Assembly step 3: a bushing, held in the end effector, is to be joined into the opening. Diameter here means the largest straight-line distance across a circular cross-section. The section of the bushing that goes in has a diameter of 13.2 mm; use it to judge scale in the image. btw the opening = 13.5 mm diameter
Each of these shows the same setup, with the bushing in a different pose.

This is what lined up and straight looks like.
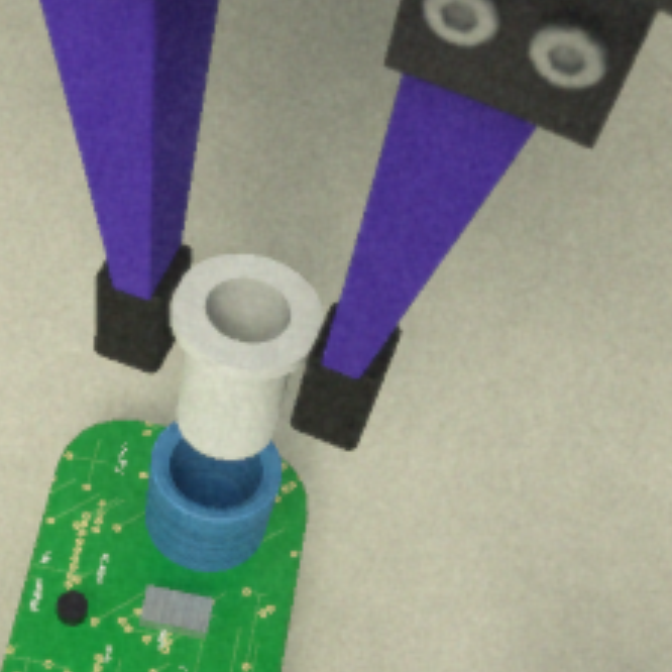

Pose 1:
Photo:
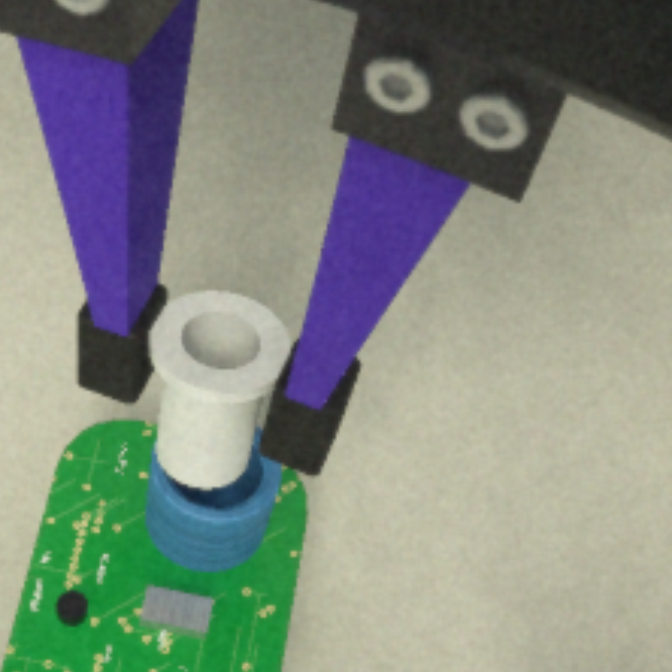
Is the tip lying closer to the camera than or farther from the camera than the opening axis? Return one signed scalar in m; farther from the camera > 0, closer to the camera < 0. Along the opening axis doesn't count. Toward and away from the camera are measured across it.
0.0011
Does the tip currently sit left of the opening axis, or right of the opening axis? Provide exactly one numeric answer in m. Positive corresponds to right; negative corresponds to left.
-0.0023
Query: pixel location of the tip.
[202, 450]
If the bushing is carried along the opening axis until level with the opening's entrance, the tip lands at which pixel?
[202, 453]

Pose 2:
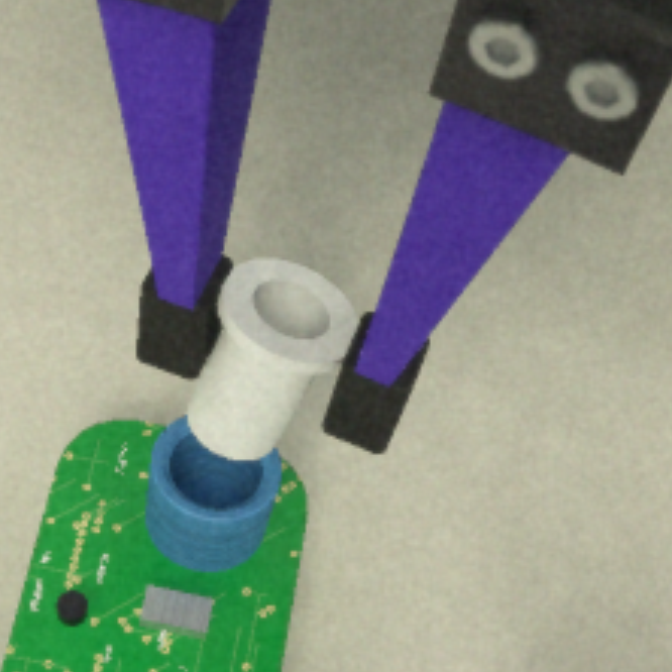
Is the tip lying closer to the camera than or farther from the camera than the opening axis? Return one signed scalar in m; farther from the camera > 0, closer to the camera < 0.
0.0025
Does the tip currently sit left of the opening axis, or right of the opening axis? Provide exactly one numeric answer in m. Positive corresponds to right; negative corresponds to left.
0.0010
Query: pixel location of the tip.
[233, 422]
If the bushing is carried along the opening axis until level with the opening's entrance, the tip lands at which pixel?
[227, 450]

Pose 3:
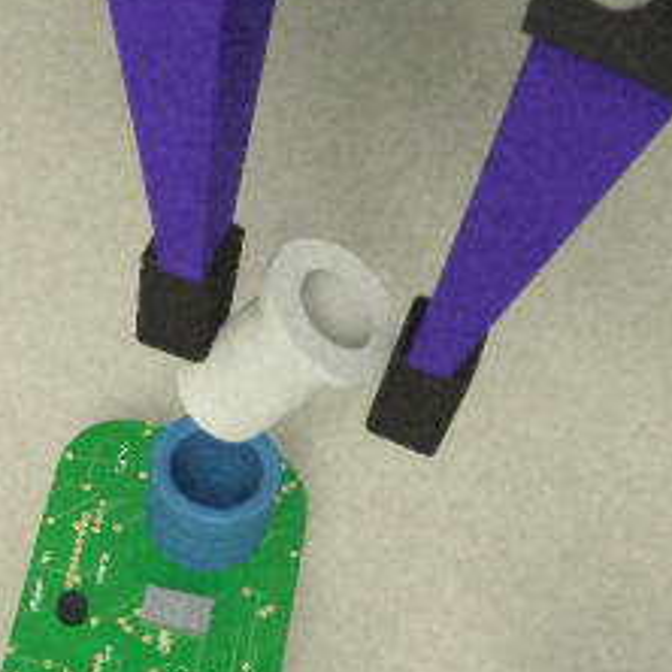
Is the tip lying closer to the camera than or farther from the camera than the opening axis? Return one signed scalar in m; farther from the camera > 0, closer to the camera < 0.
-0.0039
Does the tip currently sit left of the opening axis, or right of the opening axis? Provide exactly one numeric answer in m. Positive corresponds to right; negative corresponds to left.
-0.0009
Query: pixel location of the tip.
[223, 393]
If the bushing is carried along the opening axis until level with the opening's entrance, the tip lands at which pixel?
[206, 485]

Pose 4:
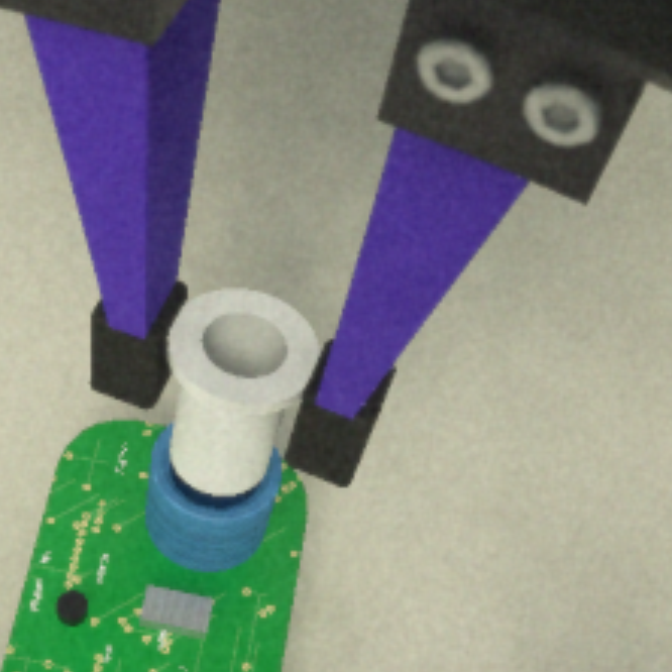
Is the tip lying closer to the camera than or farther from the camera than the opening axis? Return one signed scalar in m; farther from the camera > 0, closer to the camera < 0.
-0.0042
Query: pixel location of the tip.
[219, 453]
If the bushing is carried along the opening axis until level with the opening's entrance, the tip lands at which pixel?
[212, 487]

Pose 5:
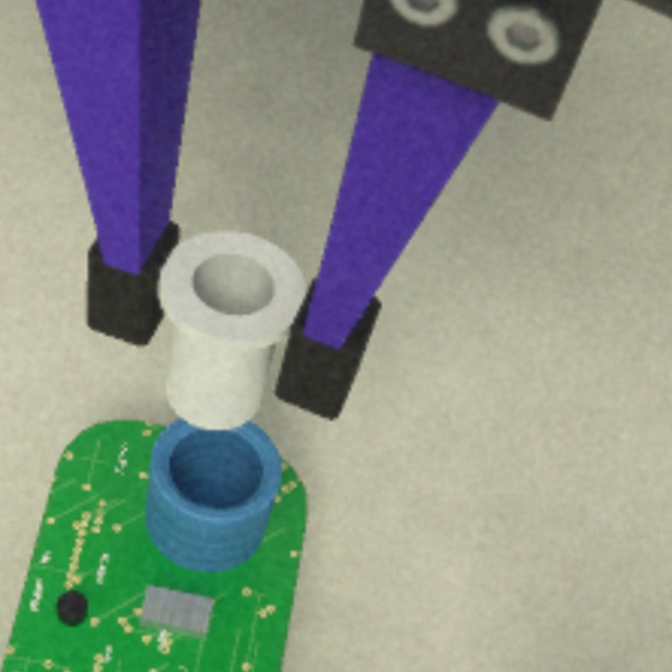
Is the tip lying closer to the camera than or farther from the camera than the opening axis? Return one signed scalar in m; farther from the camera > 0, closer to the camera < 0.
0.0063
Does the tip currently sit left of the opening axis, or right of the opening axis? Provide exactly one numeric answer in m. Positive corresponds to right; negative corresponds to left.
-0.0023
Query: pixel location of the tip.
[214, 390]
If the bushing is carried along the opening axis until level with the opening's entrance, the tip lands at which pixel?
[208, 424]

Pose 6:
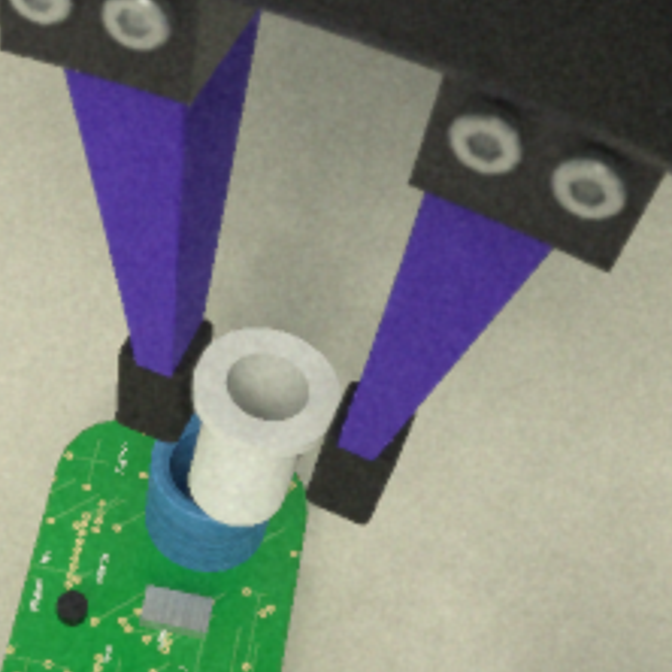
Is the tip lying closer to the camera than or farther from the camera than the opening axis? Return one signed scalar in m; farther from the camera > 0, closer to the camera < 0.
-0.0055
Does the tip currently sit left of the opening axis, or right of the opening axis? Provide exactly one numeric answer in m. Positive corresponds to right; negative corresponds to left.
0.0033
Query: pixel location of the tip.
[237, 483]
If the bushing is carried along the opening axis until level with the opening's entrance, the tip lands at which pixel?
[233, 500]

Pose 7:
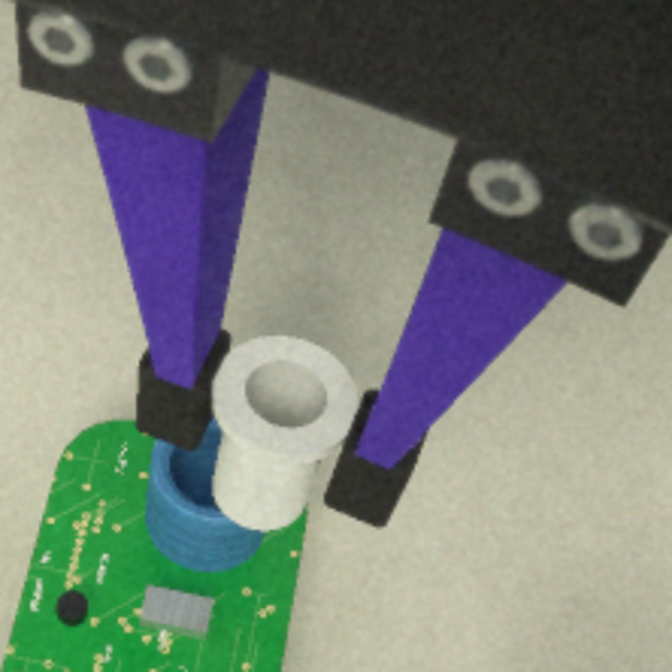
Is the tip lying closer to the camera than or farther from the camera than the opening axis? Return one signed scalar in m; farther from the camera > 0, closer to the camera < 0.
-0.0040
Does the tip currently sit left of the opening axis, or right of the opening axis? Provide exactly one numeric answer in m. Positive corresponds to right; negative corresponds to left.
0.0067
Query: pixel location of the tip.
[260, 488]
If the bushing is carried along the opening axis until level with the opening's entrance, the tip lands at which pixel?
[257, 497]
